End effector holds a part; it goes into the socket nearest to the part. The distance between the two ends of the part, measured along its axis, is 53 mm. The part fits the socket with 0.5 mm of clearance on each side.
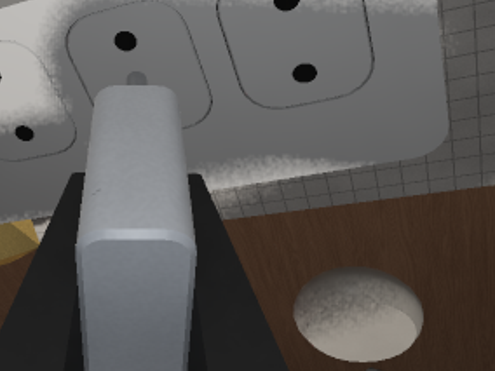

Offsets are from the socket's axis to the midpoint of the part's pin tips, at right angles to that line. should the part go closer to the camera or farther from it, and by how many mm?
closer to the camera, 2.2 mm

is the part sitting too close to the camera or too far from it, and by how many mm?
too far from the camera, 2.2 mm

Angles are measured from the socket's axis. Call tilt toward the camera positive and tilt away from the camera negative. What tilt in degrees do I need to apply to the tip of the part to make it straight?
+4°

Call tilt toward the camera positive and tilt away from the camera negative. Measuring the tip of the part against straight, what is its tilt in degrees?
-4°

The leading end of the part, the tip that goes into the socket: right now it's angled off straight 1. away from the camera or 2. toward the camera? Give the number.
1

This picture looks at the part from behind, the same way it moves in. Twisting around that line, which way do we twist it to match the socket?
Counterclockwise.

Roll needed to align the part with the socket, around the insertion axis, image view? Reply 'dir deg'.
ccw 20

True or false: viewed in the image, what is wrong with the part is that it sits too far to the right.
True

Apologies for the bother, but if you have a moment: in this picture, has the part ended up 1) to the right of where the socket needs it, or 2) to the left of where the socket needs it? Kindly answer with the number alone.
1

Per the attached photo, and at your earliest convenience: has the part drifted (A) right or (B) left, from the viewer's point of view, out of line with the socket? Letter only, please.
A

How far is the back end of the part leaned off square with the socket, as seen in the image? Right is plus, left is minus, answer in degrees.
7°

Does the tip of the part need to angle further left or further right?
Further right
